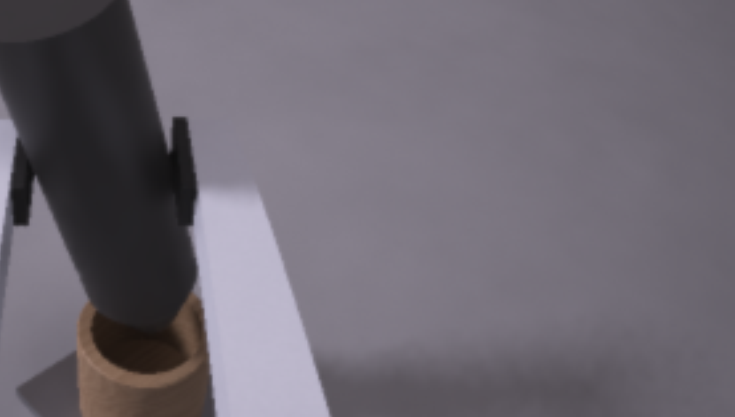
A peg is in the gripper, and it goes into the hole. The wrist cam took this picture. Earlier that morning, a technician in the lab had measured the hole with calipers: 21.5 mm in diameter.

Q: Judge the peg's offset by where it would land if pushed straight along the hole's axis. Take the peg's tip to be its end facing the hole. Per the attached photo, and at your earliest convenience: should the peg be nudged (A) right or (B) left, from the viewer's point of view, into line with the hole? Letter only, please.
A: B
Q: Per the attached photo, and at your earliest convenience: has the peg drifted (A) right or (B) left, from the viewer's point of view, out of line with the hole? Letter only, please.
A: A
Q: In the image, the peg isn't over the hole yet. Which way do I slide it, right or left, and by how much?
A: Left, 1.3 mm
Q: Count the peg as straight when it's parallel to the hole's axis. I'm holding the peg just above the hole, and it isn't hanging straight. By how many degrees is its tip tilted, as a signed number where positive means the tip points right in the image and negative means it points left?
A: 13.5°
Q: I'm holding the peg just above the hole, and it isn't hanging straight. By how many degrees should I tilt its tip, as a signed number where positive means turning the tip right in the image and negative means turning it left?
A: -13.5°
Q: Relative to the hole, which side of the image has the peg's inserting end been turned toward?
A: Right
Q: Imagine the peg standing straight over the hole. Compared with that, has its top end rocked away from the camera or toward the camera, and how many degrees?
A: Toward the camera, 4.6 degrees.
